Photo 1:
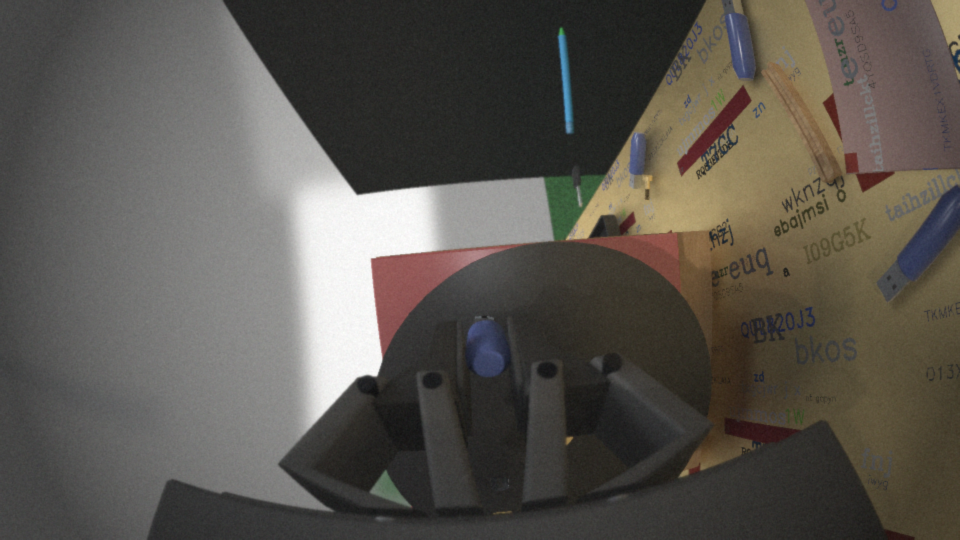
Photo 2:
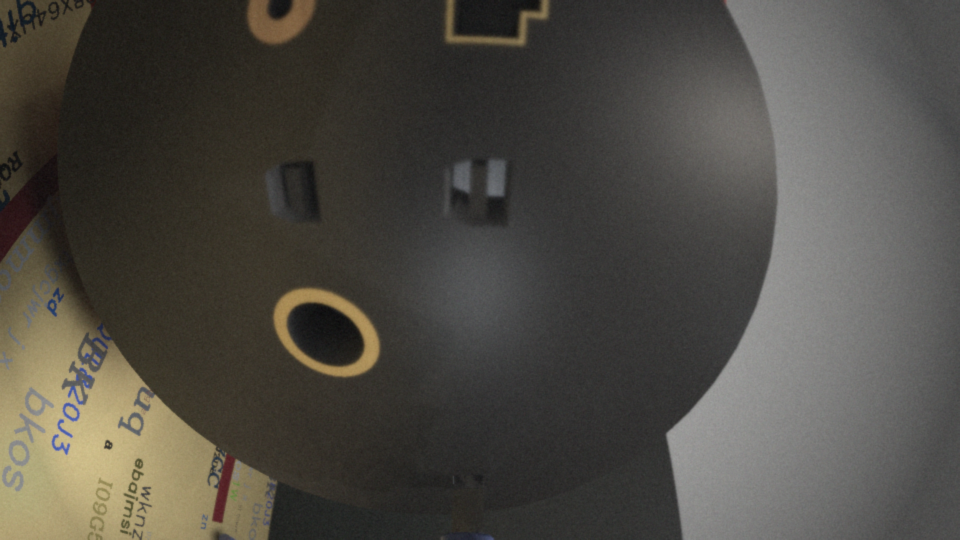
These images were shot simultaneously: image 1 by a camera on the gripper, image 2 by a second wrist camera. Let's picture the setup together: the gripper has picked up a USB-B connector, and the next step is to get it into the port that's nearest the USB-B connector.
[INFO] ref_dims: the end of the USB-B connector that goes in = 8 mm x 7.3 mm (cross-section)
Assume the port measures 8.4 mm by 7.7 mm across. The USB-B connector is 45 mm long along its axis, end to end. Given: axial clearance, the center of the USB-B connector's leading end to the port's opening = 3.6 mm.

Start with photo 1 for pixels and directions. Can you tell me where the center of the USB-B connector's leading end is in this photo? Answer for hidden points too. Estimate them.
(485, 328)
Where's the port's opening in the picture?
(485, 326)
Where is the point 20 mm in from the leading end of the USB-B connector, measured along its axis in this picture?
(486, 341)
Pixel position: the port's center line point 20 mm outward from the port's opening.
(486, 338)
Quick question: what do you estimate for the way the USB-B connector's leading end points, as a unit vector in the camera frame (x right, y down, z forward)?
[-0.02, -0.03, 1.00]
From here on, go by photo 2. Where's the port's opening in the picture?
(468, 481)
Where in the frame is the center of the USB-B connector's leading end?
(468, 494)
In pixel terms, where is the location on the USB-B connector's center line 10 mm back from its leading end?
(467, 530)
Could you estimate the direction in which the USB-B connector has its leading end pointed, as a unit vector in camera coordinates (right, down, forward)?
[-0.01, -0.51, 0.86]
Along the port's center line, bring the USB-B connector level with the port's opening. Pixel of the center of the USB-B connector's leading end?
(468, 481)
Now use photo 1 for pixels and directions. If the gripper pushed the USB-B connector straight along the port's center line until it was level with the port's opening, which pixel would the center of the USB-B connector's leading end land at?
(485, 326)
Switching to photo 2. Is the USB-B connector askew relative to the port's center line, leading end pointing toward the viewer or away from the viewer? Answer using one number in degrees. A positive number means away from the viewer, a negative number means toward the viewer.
0
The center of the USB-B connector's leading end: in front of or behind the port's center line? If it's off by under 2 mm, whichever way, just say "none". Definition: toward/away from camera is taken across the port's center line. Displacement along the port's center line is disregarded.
none
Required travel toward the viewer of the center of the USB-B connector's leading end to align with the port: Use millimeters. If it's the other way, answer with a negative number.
0
